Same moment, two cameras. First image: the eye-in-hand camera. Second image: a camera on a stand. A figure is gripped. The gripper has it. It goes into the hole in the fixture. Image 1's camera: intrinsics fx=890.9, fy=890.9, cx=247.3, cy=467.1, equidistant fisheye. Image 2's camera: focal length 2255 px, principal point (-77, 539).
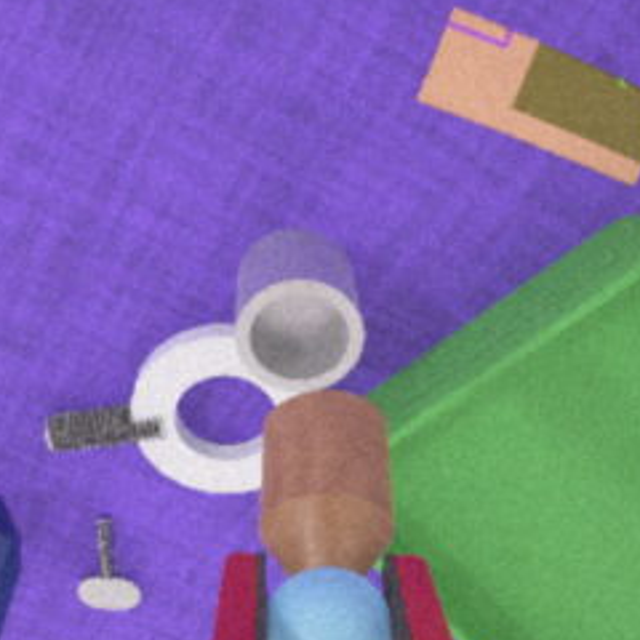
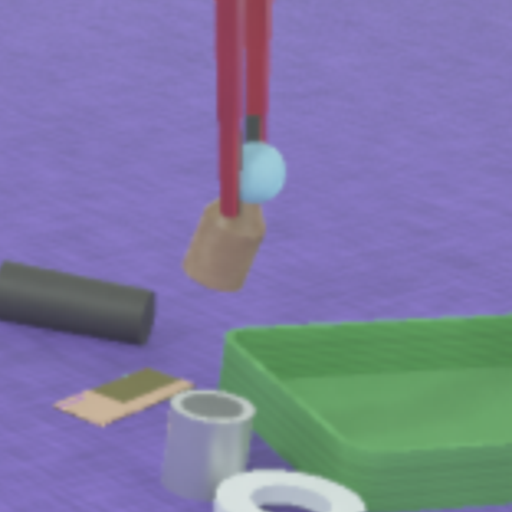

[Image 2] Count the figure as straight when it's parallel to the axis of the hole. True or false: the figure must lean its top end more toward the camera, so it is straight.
False
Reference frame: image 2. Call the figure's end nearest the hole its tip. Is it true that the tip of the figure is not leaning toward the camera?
Yes
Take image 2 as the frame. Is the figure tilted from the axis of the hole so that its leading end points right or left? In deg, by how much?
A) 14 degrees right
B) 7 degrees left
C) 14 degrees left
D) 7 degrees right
C
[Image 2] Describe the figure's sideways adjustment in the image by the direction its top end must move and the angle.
Left, 14°
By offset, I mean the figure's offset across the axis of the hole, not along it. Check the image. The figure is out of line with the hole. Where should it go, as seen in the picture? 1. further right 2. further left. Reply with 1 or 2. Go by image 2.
1
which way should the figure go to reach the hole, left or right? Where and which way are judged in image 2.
right
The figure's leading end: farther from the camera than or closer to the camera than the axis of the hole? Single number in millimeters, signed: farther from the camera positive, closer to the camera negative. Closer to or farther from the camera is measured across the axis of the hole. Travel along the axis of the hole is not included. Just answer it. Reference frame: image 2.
4
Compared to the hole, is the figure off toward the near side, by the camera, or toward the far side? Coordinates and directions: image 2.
Toward the far side, 4 mm.
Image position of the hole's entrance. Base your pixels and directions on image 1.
(299, 338)
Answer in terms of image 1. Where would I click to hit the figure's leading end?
(325, 429)
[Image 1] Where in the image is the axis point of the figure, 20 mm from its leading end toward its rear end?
(326, 543)
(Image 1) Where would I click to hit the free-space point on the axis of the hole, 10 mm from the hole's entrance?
(301, 365)
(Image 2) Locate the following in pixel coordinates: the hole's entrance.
(212, 406)
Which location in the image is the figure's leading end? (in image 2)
(212, 276)
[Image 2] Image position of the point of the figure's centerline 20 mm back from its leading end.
(237, 215)
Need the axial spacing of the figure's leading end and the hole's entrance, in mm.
38
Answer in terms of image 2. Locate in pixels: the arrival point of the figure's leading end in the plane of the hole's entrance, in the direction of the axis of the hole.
(196, 399)
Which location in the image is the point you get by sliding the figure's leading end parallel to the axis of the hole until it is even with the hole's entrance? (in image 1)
(313, 310)
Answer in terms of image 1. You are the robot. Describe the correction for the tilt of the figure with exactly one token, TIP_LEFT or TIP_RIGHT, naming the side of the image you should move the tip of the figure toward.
TIP_LEFT
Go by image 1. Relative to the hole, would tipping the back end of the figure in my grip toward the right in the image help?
Yes
